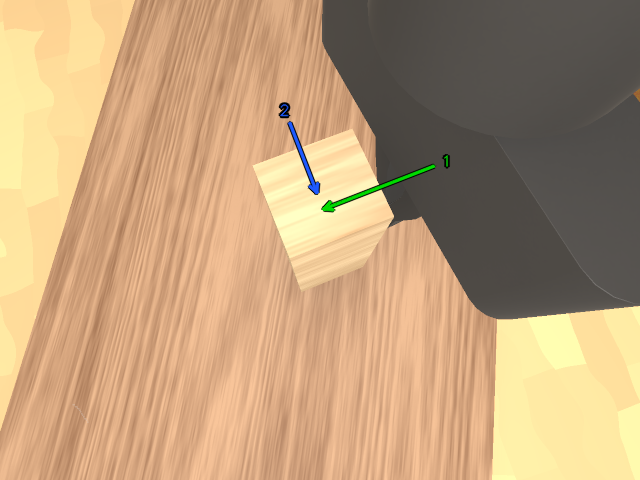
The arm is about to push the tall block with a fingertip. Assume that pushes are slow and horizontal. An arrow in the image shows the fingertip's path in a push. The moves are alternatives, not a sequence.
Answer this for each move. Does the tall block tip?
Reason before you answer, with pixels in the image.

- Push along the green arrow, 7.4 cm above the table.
Center of mass: (321, 228)
Path: (433, 166) to (324, 208)
The push is 7.4 cm up, and the edge of the base is 1.9 cm past the center of mass.
Tipping takes table friction over about 0.3, and most tables have more.
Answer: Yes

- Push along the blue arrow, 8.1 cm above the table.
Center of mass: (321, 228)
Path: (289, 123) to (316, 192)
The push is 8.1 cm up, and the edge of the base is 1.7 cm past the center of mass.
Tipping takes table friction over about 0.2, and most tables have more.
Answer: Yes
